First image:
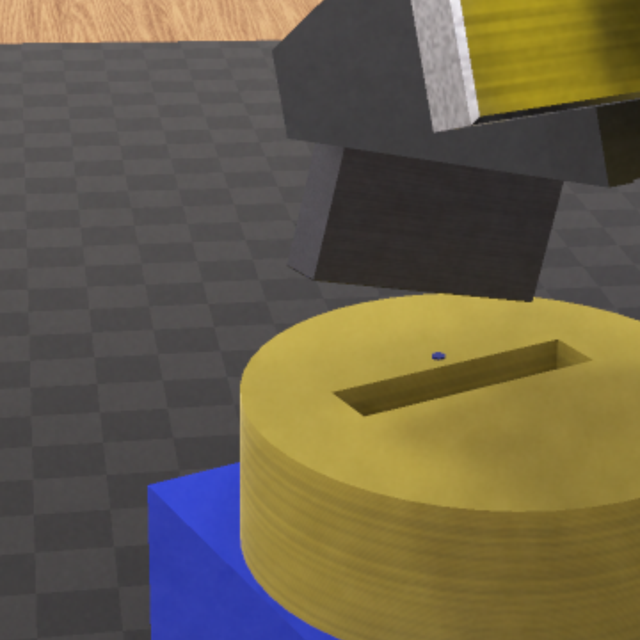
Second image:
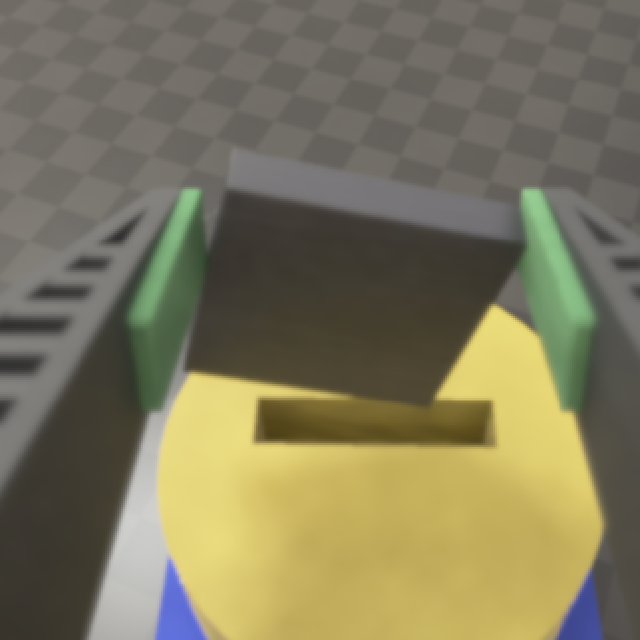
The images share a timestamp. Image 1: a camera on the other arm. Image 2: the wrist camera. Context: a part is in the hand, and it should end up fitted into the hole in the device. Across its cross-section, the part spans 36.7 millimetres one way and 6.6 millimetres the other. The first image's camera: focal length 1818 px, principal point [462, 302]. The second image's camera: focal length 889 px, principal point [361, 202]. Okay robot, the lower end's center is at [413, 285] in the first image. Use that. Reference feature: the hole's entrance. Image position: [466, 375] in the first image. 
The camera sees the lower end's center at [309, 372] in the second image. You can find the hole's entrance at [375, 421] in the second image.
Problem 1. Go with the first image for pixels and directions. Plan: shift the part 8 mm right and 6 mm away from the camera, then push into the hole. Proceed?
No. Tilt the part's top 11 deg left and 11 deg toward the camera, pivoting on its lower end. Then make that move, and guide it straight in.
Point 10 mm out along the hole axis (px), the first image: [469, 310]
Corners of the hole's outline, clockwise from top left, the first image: [331, 392], [558, 339], [593, 360], [363, 416]
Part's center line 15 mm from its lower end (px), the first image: [440, 177]
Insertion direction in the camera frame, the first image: [-0.05, 0.92, 0.38]
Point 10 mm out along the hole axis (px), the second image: [375, 389]
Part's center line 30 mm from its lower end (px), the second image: [365, 239]
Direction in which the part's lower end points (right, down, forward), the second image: [-0.27, 0.68, 0.68]
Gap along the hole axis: 16 mm
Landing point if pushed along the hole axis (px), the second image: [313, 424]
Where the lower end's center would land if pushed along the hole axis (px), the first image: [409, 392]
